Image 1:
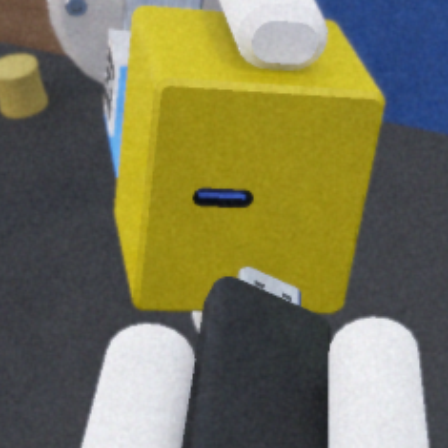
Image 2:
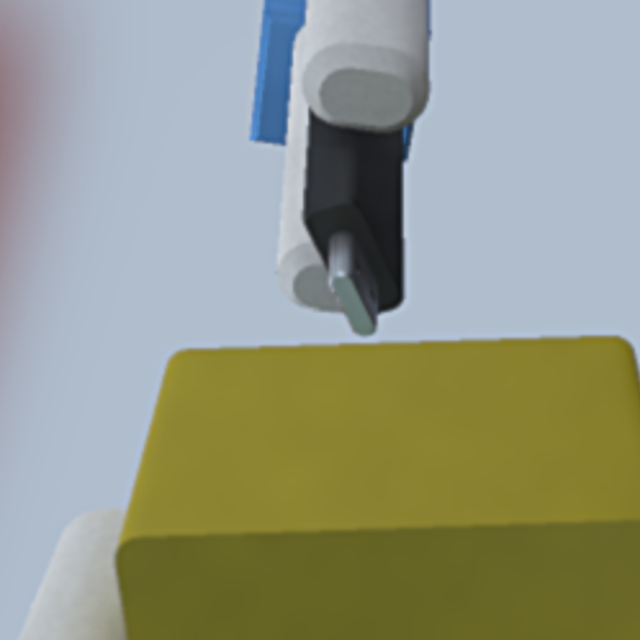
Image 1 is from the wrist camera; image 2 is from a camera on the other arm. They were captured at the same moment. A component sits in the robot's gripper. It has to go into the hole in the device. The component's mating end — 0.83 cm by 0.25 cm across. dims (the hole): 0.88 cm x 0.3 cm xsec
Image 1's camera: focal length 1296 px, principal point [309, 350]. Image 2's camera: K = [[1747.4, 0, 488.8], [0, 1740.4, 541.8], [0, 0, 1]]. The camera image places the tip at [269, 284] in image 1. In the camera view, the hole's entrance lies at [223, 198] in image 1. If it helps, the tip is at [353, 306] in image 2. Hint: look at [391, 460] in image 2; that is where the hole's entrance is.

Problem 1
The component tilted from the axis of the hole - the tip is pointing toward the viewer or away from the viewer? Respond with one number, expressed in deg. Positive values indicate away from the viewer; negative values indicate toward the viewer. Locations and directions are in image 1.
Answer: 6

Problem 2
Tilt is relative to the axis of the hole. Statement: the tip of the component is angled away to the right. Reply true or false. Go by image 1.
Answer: true

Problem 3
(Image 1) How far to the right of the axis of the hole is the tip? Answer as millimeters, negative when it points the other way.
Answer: 1.9

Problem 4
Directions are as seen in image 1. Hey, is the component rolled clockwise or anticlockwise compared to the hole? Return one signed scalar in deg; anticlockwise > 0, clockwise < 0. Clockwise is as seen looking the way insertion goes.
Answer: -18

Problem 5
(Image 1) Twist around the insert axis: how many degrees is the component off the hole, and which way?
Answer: 18°, clockwise

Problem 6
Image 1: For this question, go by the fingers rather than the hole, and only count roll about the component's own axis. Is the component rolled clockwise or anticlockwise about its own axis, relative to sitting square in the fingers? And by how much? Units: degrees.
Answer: clockwise, 30°

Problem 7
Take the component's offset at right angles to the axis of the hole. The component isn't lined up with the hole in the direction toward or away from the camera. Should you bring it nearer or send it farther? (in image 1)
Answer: Farther

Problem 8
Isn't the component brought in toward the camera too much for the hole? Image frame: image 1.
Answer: Yes
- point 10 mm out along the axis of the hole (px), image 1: [235, 232]
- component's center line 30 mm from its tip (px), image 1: [258, 432]
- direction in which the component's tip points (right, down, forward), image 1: [0.01, -0.55, 0.84]
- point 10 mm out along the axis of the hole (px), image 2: [393, 402]
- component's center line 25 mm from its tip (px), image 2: [356, 159]
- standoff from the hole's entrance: 30.2 mm
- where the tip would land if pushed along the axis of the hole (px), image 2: [340, 464]
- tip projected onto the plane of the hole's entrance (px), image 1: [227, 171]
